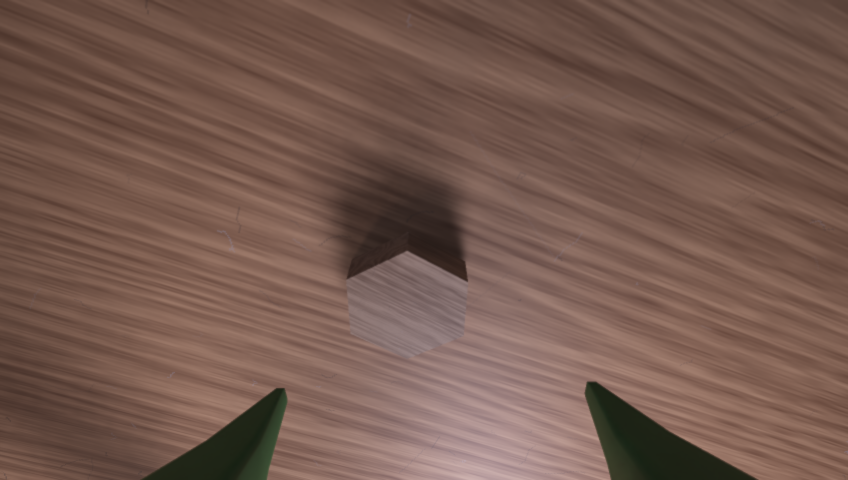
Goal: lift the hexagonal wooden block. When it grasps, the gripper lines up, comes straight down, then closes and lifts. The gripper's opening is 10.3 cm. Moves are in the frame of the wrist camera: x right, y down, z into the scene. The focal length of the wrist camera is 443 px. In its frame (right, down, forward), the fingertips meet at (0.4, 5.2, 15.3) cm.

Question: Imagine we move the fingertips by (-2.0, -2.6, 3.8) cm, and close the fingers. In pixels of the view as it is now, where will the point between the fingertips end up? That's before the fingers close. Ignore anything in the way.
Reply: (386, 299)

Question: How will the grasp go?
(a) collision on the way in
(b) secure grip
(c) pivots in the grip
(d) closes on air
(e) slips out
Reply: b

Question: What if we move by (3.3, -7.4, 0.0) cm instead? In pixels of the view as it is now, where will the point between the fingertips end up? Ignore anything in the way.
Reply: (530, 175)

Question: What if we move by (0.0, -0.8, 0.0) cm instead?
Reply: (434, 368)

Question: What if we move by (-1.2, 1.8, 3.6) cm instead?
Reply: (403, 404)

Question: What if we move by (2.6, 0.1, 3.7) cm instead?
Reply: (492, 364)
